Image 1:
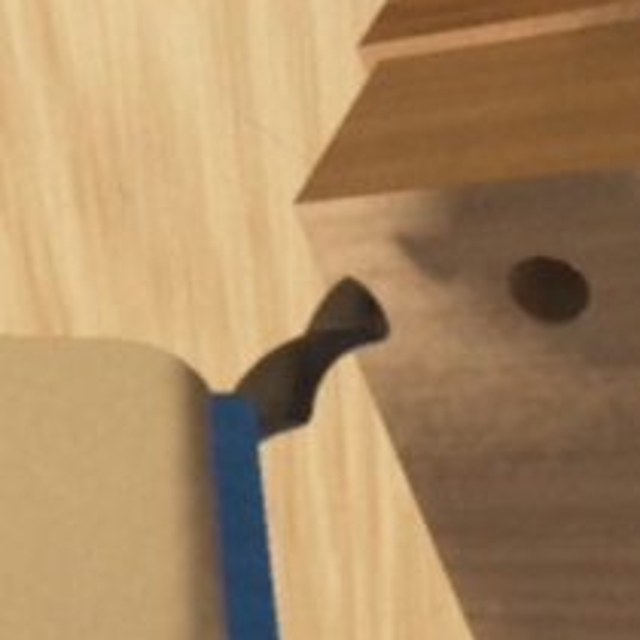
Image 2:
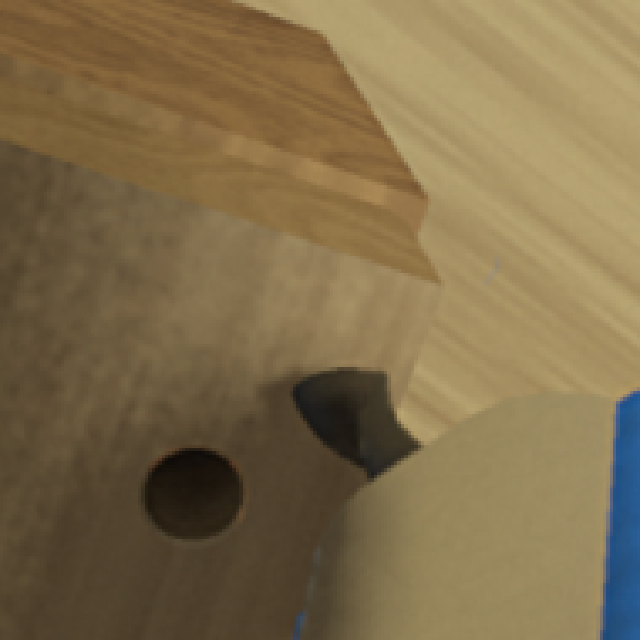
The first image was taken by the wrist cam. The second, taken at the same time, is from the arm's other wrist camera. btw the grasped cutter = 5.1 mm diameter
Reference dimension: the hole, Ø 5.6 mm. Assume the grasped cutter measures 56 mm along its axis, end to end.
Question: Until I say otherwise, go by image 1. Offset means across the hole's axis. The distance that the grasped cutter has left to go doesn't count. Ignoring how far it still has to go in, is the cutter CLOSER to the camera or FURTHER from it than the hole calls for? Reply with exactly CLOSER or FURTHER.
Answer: FURTHER
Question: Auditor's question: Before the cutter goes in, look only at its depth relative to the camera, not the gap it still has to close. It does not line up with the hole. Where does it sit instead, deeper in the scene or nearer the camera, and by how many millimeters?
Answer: Deeper in the scene, 2.7 mm
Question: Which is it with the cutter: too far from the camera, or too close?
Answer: Too far from the camera, 2.7 mm.
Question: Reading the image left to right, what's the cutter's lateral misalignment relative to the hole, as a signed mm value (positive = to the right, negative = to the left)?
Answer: -10.7 mm
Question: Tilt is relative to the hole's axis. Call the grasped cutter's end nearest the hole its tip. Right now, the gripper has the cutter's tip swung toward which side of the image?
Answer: Right
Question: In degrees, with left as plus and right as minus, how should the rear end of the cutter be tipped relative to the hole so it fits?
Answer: -8°
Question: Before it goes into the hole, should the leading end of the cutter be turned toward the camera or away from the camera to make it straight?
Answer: toward
